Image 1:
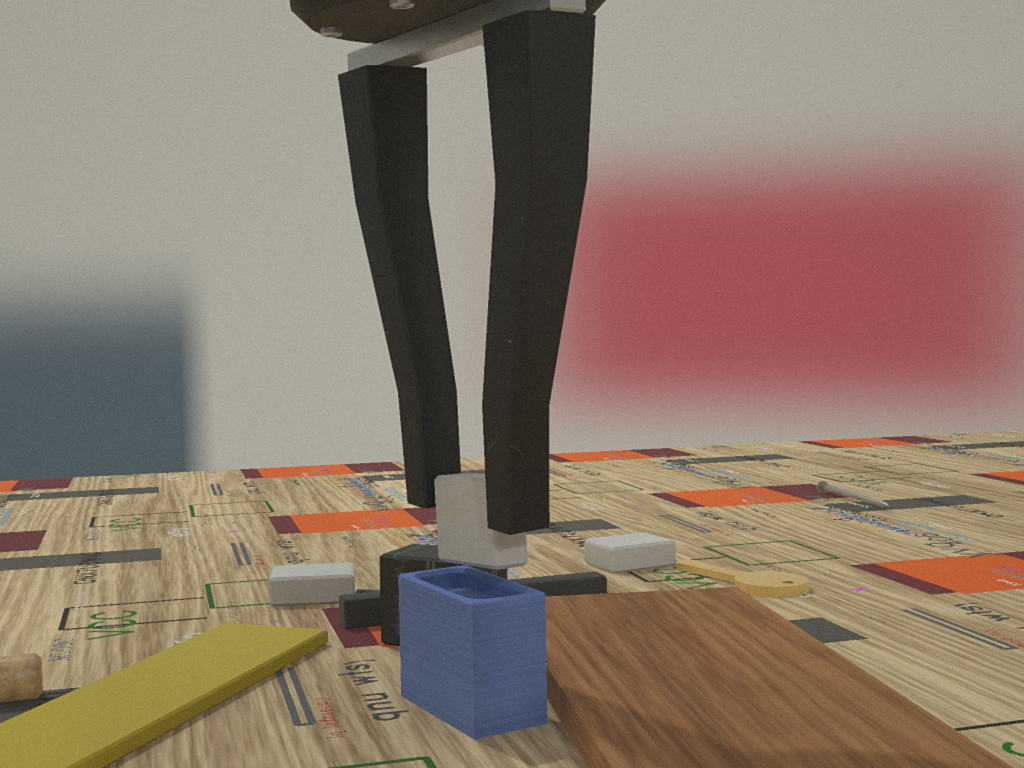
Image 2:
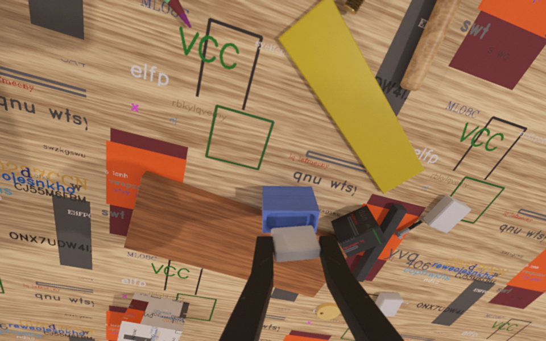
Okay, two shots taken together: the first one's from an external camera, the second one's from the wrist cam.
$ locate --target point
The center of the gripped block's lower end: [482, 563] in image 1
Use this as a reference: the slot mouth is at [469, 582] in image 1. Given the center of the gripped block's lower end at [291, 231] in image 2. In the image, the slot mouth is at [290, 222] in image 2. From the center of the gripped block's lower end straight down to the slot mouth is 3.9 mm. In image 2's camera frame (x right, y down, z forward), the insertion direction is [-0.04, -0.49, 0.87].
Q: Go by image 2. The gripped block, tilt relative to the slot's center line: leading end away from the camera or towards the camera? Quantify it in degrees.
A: Towards, 1 degree

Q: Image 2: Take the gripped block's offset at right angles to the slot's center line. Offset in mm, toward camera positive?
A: -3.9 mm

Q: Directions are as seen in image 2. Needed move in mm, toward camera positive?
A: 3.9 mm

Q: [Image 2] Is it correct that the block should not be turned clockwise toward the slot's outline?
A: No

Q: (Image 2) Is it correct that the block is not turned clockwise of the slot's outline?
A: Yes

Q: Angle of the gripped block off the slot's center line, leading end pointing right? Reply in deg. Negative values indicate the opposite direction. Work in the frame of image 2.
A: -5

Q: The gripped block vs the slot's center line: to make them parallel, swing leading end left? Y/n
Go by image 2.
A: No
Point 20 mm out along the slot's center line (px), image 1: [467, 496]
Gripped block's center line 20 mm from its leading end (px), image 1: [477, 477]
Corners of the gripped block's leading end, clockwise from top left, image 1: [441, 561], [468, 557], [525, 565], [497, 569]
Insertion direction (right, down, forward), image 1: [0.02, 1.00, 0.06]
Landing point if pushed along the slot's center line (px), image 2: [290, 227]
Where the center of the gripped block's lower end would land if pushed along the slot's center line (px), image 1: [482, 580]
